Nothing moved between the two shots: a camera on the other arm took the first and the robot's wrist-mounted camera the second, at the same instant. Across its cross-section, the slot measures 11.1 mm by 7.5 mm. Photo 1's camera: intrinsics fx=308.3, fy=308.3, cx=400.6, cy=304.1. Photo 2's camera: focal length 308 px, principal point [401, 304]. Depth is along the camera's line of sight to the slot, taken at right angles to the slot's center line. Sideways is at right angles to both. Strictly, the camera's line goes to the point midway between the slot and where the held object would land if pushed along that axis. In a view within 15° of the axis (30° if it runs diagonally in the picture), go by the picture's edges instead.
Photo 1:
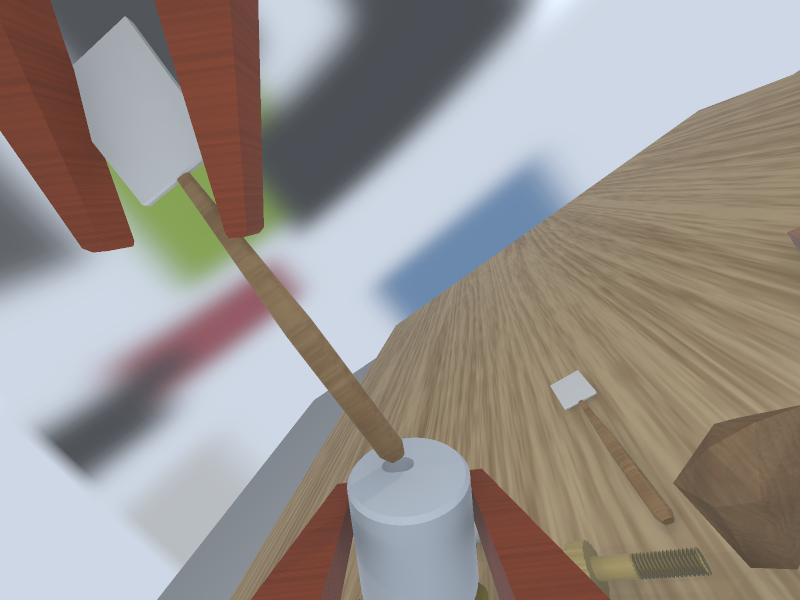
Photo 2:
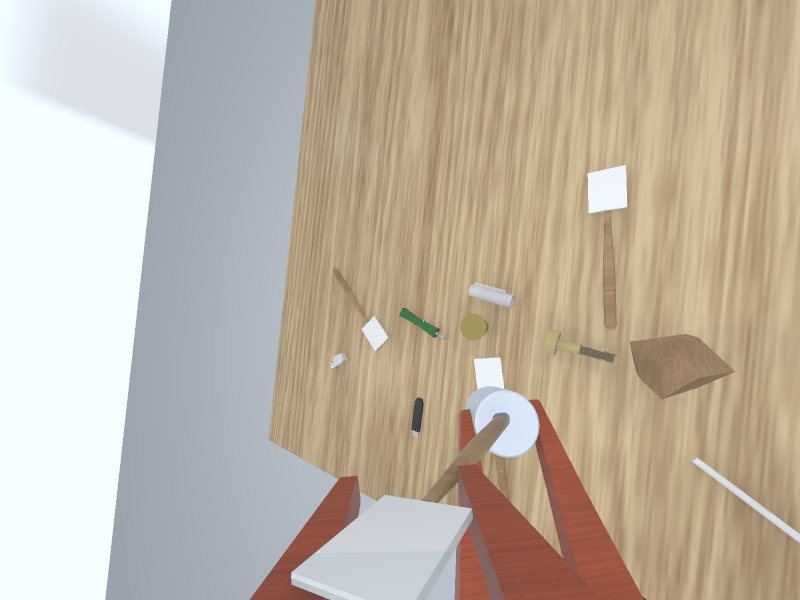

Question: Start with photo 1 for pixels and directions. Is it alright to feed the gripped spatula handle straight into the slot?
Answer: No. Tilt the gripped spatula handle's back end 29° to the right, pivoting on its leading end. Twist it 3° anticlockwise, as seen from its back end. Then guide it straight in.
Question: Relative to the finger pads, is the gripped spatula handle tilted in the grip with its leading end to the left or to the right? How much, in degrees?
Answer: 29° right
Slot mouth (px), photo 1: [397, 464]
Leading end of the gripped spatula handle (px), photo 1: [397, 457]
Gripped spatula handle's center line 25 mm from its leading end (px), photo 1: [354, 400]
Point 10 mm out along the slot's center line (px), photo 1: [394, 437]
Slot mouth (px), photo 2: [501, 418]
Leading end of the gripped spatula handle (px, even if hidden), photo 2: [502, 419]
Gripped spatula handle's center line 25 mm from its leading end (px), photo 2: [493, 430]
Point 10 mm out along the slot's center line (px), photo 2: [506, 421]
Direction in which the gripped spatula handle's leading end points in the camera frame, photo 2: [0.50, 0.08, 0.86]
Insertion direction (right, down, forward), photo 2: [0.03, 0.19, 0.98]
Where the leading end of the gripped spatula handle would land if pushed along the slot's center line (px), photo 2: [501, 418]
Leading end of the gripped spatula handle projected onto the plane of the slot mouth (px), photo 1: [398, 464]
